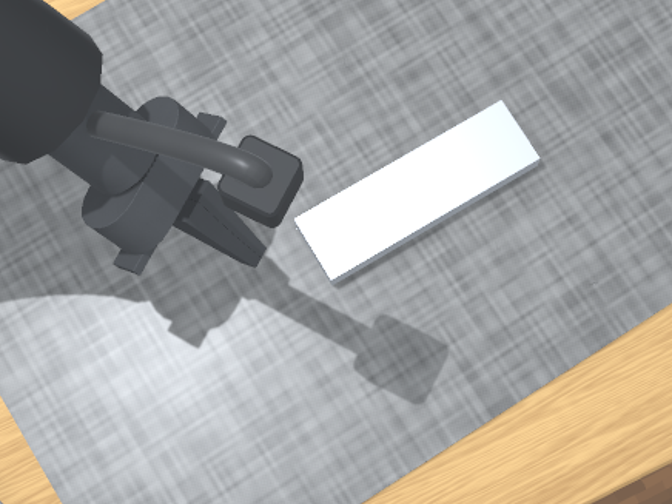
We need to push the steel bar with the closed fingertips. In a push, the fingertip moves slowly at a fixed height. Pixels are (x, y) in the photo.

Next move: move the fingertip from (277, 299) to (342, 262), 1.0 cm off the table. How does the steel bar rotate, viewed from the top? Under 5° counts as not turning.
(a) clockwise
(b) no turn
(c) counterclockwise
b
